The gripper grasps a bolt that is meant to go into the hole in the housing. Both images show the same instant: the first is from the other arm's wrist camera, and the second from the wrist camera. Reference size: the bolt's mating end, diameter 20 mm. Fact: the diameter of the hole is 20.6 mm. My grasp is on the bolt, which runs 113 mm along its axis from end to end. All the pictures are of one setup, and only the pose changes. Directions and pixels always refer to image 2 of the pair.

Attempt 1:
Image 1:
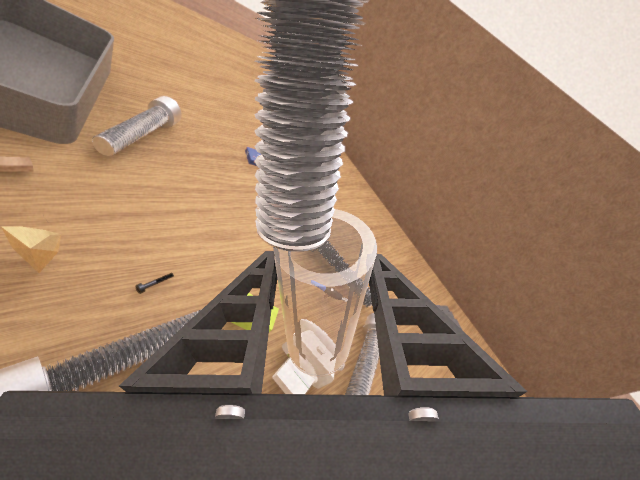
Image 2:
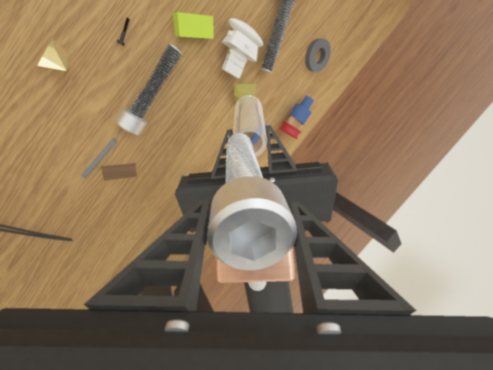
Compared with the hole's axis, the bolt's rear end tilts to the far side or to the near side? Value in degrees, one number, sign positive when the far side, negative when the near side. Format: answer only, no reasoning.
-15
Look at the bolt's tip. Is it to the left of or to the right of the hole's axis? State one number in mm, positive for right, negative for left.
-8.6
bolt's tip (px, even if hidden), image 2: (239, 145)
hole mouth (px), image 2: (249, 143)
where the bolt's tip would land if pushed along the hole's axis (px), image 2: (239, 143)
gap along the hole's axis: 3.1 mm

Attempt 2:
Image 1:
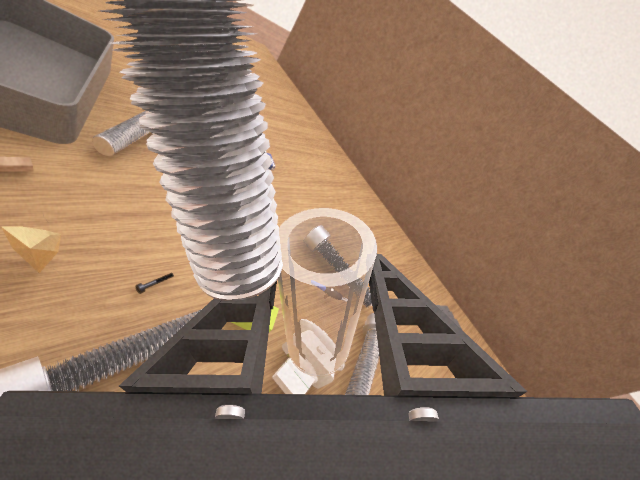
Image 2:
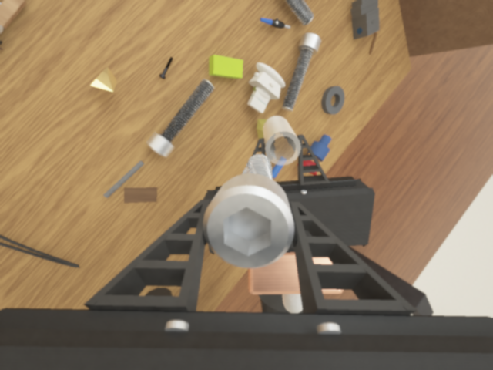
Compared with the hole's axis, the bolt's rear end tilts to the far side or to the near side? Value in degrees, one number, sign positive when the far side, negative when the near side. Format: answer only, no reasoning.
-11
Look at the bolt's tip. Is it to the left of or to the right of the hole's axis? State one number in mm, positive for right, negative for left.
-21.2
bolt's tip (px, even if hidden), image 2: (259, 165)
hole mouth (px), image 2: (282, 148)
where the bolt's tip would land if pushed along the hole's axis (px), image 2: (259, 164)
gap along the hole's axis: 2.5 mm

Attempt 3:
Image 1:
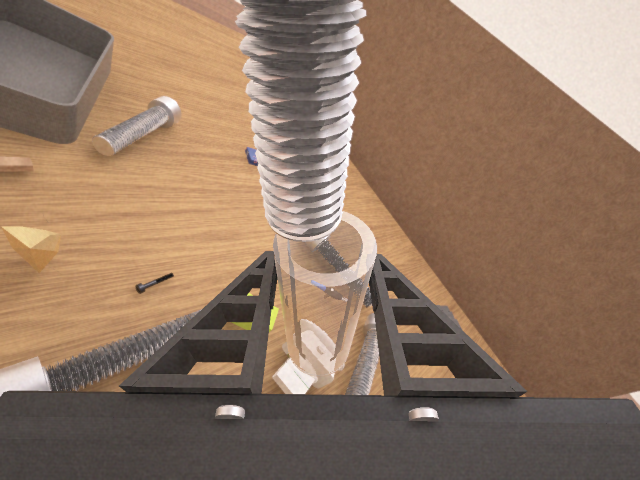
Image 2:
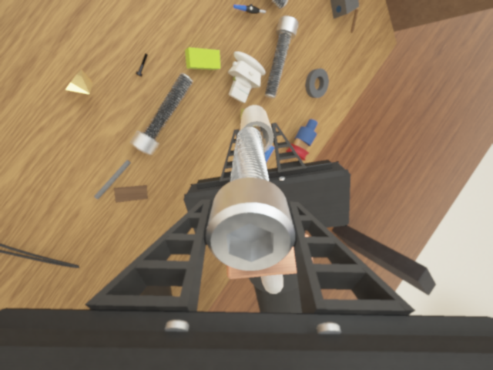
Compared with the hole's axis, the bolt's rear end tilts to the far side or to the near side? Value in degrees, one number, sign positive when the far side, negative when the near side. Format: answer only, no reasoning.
0
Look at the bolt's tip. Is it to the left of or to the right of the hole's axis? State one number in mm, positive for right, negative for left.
-6.0
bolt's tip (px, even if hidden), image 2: (249, 138)
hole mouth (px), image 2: (256, 138)
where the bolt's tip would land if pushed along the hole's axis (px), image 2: (248, 136)
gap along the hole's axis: 7.1 mm

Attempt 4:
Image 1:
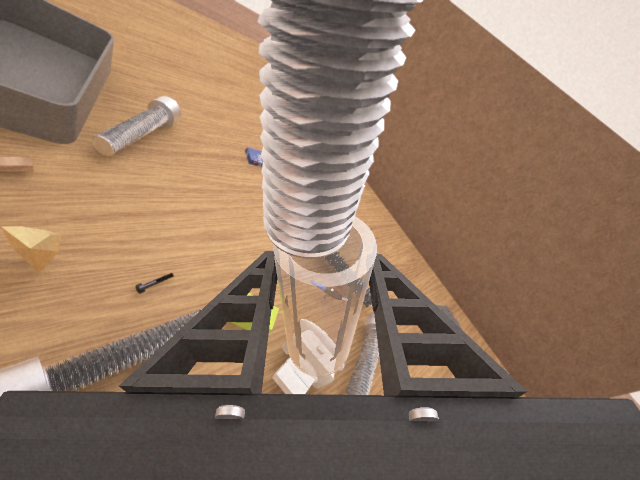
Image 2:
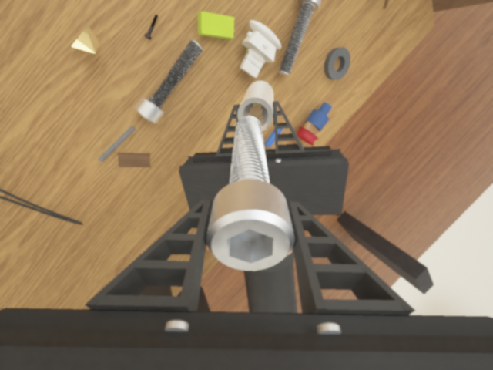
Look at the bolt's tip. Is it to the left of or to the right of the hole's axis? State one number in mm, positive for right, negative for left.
-2.6
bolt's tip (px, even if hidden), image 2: (248, 128)
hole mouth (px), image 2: (255, 115)
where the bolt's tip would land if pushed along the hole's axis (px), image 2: (249, 122)
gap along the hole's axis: 11.5 mm

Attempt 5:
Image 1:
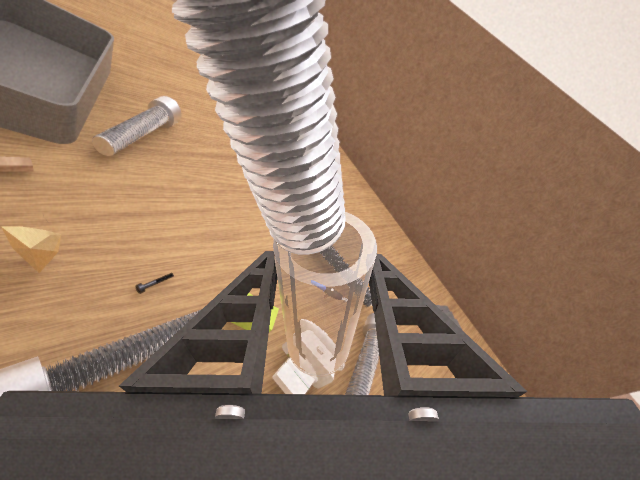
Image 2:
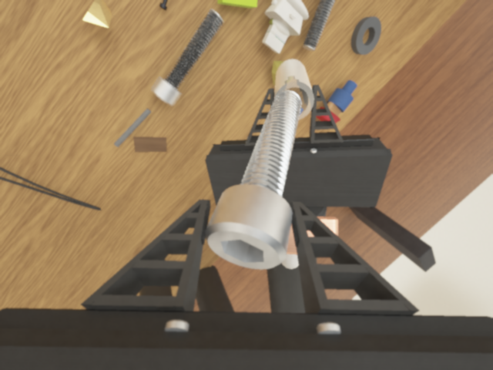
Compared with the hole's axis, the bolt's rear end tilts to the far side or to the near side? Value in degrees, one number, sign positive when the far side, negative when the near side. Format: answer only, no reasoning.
5
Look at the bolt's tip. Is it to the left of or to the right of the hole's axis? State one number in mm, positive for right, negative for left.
-4.5
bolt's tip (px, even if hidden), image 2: (287, 103)
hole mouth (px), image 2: (293, 102)
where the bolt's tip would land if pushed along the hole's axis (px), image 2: (287, 100)
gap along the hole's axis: 5.3 mm

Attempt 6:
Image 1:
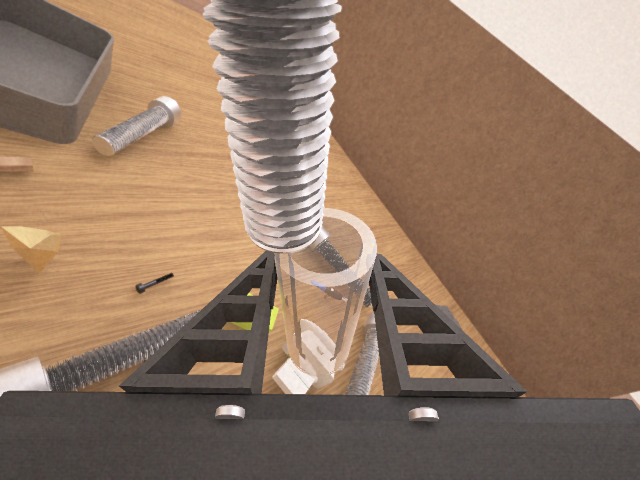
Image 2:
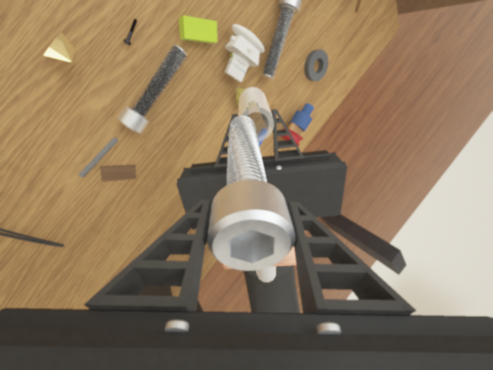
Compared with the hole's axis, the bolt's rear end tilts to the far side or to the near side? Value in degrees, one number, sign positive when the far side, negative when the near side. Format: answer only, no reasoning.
0
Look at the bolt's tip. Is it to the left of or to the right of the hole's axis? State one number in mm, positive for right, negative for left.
-10.9
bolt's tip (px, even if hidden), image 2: (242, 127)
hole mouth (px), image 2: (256, 125)
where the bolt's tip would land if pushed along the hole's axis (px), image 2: (242, 125)
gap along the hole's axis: 4.9 mm
